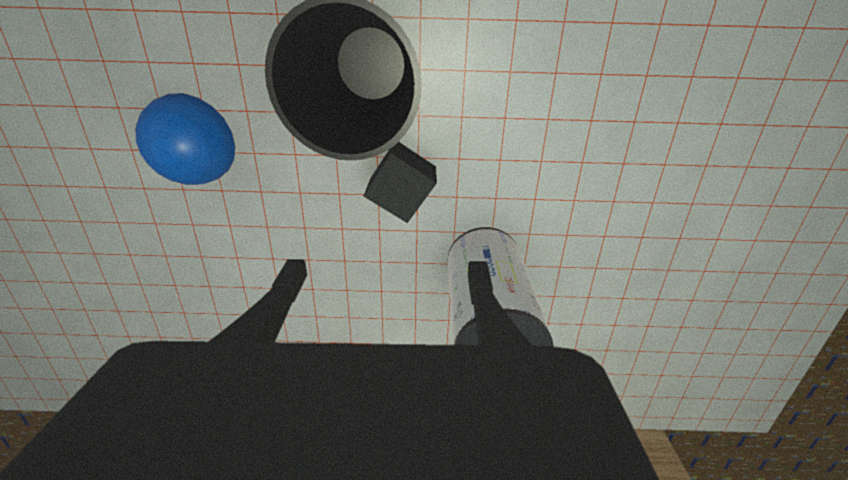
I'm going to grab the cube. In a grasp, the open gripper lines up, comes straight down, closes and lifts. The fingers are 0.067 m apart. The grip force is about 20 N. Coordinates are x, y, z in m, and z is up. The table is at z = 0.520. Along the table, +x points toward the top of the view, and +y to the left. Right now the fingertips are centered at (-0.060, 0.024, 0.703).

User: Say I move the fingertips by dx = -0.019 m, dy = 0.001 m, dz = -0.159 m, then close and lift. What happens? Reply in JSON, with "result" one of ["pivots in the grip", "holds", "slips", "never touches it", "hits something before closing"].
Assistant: {"result": "holds"}

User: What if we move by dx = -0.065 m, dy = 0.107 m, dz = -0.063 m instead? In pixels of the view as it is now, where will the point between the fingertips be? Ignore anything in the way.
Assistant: (232, 300)

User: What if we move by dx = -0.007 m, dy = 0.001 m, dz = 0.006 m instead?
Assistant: (383, 290)
